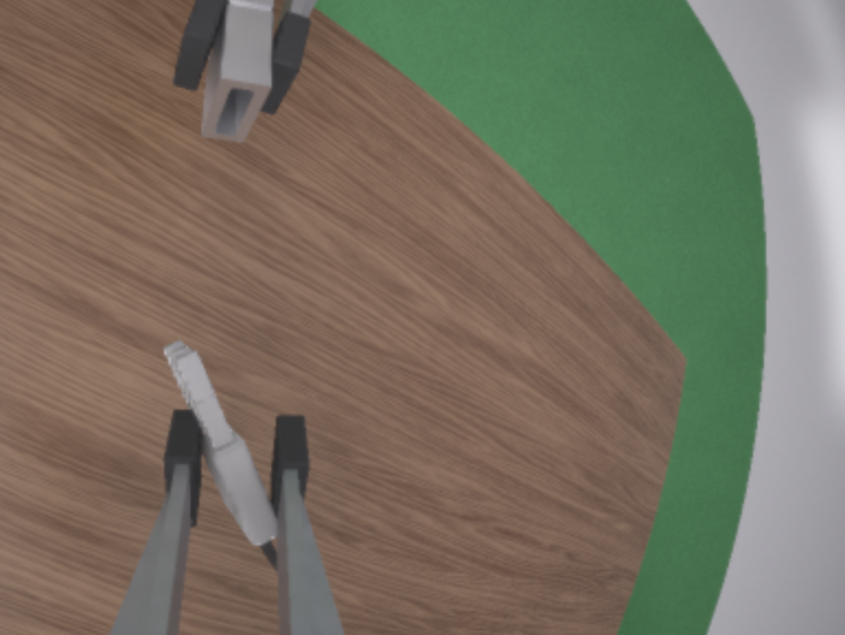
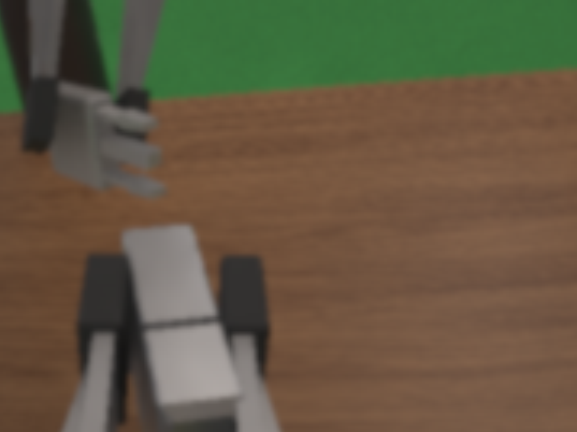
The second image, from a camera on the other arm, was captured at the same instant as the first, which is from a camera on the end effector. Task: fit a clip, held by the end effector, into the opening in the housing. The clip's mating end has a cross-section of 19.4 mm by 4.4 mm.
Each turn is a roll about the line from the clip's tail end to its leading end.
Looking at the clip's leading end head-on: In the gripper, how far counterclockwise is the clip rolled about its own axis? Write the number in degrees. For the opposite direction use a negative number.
+19
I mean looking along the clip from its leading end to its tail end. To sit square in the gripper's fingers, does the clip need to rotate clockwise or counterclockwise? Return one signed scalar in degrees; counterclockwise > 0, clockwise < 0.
-19
